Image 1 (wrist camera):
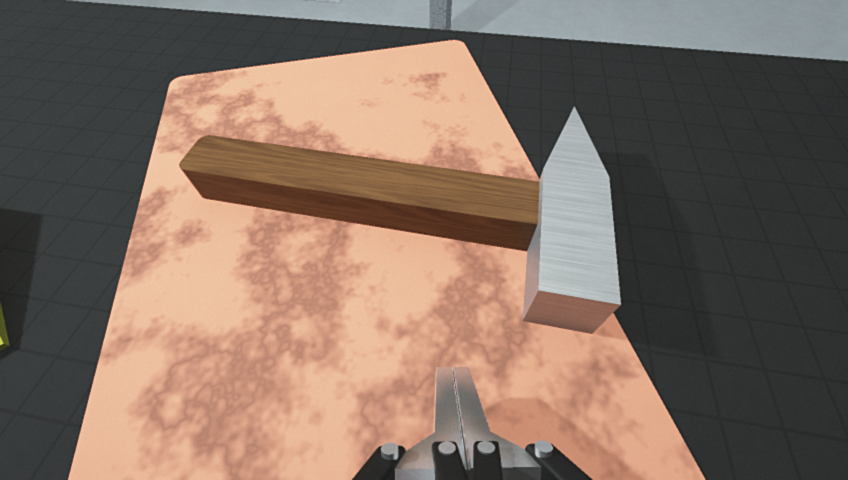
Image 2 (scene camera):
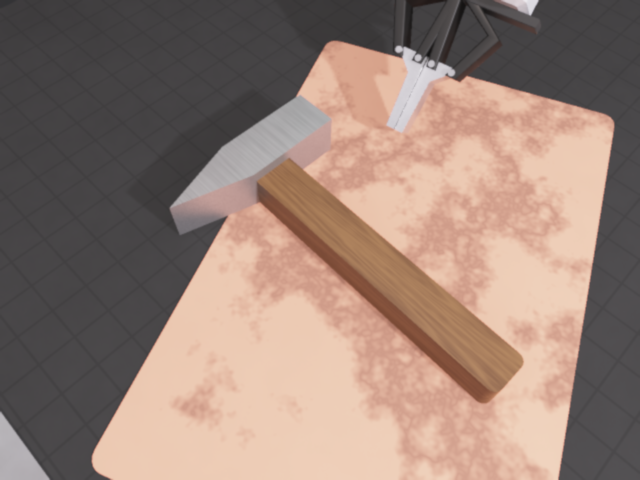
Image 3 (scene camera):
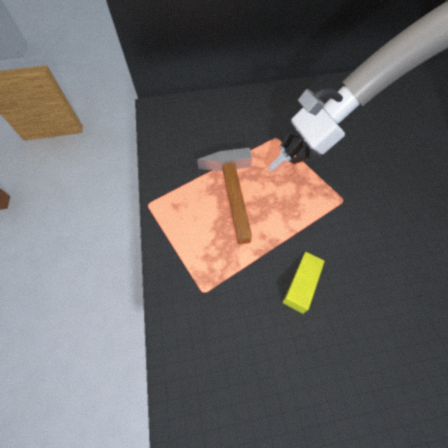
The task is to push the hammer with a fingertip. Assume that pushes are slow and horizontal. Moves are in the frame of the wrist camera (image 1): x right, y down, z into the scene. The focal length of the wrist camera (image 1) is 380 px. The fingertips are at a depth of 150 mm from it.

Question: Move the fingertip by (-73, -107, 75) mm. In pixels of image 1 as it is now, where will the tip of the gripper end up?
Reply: (320, 157)

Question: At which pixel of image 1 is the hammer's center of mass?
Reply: (545, 220)

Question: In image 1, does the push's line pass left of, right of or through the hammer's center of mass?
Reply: Left of it

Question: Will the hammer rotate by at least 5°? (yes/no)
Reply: yes
